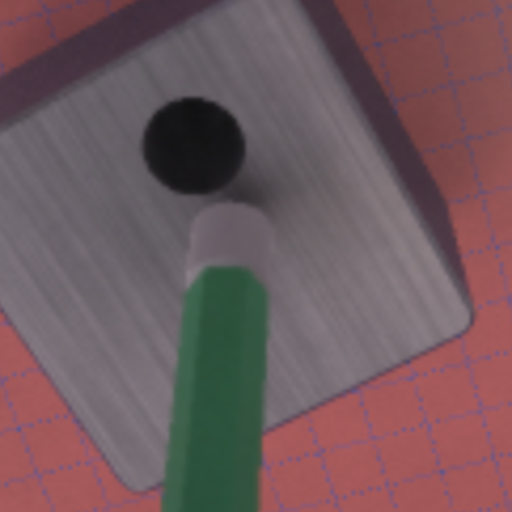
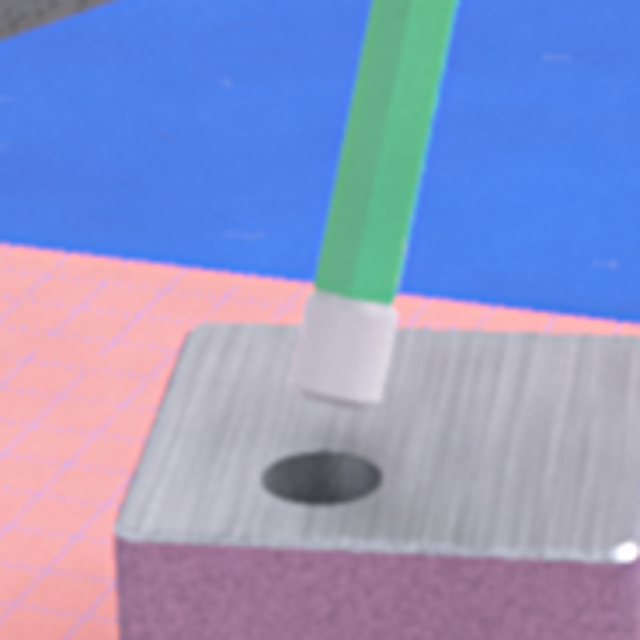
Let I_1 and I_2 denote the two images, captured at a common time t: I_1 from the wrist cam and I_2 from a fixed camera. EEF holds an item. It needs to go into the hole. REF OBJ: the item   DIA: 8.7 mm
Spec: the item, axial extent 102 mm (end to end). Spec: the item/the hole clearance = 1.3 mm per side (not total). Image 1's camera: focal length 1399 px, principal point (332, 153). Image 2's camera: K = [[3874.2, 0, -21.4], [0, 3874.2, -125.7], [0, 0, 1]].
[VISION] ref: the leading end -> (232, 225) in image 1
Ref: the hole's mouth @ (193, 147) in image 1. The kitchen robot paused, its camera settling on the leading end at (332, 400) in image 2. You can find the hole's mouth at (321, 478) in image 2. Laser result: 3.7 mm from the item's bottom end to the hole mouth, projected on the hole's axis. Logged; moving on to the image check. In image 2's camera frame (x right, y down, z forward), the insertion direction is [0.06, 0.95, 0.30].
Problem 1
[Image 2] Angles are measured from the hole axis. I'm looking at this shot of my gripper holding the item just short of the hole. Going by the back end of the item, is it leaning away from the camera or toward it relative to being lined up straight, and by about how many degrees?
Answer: Away from the camera, 17°
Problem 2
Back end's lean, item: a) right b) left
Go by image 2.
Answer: a
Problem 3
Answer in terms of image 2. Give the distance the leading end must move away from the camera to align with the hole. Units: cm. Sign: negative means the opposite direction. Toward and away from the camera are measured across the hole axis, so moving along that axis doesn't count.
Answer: -0.87
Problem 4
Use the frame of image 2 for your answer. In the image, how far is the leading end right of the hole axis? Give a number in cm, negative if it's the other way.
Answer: +0.12
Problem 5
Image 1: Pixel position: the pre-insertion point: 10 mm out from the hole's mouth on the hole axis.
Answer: (186, 178)
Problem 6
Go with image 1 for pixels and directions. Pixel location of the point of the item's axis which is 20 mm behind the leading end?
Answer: (221, 366)
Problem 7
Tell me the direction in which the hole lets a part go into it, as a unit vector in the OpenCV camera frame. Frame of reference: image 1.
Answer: [-0.02, -0.32, 0.95]
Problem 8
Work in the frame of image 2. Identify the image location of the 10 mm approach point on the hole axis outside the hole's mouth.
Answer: (318, 378)
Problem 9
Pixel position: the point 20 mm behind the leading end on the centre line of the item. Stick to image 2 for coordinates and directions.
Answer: (375, 192)
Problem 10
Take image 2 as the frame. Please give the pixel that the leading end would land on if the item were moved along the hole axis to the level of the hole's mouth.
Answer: (333, 436)
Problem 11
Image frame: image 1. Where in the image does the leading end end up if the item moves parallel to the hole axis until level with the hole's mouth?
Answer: (234, 213)
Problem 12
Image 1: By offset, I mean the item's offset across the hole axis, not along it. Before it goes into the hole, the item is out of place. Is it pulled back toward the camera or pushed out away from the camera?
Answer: Pushed out
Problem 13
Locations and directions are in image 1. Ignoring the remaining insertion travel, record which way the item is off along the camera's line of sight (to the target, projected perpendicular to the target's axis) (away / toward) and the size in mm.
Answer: Away, 6.7 mm
